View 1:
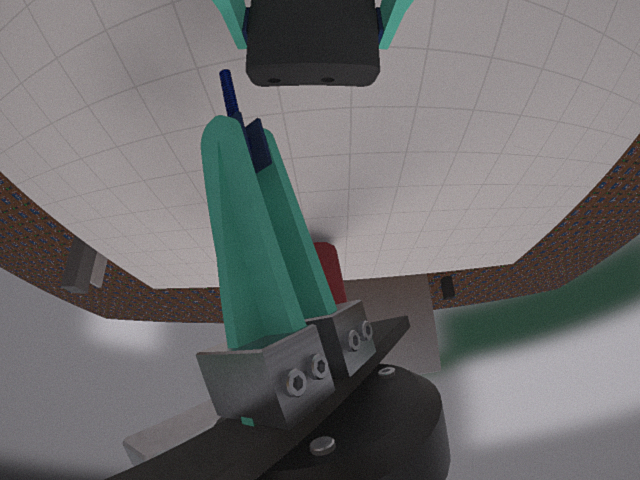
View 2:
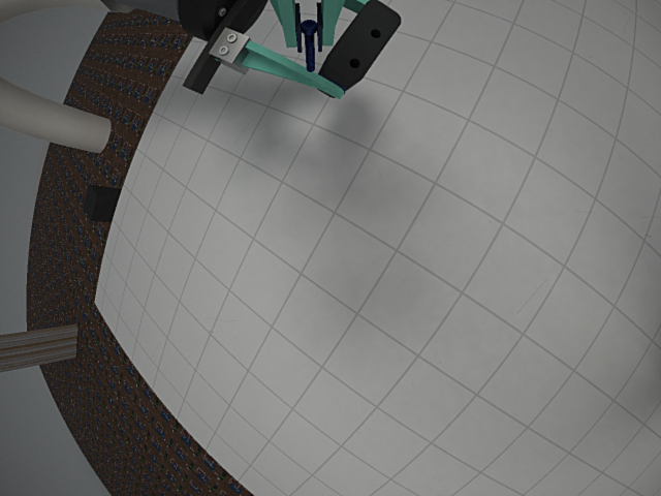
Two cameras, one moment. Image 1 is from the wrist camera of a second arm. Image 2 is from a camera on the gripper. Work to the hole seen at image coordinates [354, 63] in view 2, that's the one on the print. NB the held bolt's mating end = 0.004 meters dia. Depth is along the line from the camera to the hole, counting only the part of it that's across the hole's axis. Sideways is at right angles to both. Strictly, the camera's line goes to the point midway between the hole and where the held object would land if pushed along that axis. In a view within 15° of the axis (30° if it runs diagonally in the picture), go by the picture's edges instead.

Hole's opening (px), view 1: (274, 80)
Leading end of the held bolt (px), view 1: (224, 72)
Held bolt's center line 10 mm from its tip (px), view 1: (229, 94)
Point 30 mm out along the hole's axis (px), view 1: (273, 159)
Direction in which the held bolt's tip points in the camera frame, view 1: [-0.28, -0.95, 0.11]
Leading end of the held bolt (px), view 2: (310, 69)
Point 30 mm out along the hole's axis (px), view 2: (371, 46)
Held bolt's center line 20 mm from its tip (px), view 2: (309, 42)
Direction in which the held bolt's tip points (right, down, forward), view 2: [-0.01, 0.00, 1.00]
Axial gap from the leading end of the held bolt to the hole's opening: 1.8 mm
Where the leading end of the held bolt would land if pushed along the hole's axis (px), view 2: (310, 69)
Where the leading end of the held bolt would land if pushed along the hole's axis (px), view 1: (225, 67)

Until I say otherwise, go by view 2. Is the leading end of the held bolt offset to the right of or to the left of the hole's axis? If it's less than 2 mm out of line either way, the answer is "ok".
Left

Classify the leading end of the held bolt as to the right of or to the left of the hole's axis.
Left

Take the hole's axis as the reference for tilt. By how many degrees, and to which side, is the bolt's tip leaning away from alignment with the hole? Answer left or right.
16 degrees, right

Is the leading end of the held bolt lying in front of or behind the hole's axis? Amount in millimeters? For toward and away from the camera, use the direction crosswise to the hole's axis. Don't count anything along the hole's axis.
14.2 mm in front

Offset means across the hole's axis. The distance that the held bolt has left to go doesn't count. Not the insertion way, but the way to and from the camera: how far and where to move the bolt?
14.2 mm farther from the camera

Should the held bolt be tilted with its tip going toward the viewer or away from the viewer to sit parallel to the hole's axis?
Away

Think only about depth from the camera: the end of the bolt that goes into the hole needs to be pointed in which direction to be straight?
Away from the camera

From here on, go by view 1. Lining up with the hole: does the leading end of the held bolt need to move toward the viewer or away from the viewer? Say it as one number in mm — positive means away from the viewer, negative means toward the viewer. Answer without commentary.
11.8

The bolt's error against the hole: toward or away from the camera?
Toward
